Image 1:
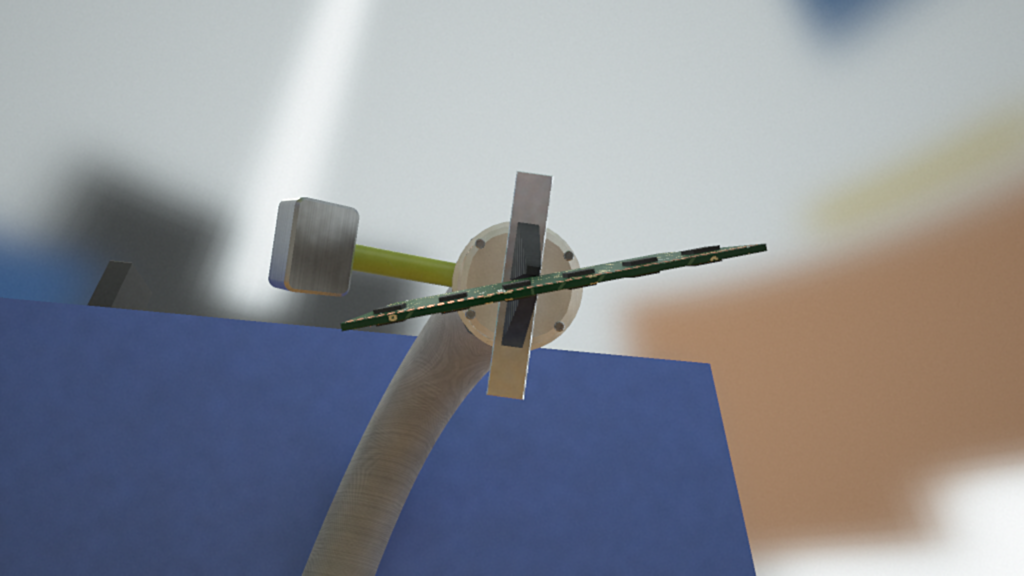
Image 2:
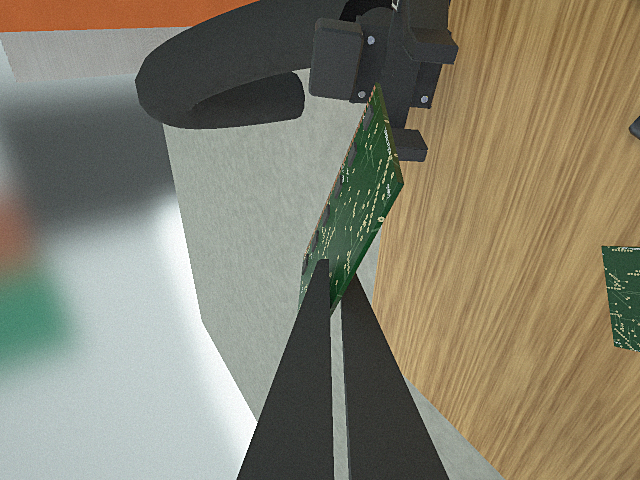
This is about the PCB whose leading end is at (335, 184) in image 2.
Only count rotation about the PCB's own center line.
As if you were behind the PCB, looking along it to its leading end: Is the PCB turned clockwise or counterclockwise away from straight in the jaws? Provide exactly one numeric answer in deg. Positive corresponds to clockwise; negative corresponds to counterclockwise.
18
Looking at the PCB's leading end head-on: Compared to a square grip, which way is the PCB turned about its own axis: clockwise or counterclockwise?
counterclockwise
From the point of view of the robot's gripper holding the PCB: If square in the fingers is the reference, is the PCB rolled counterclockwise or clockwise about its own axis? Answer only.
clockwise
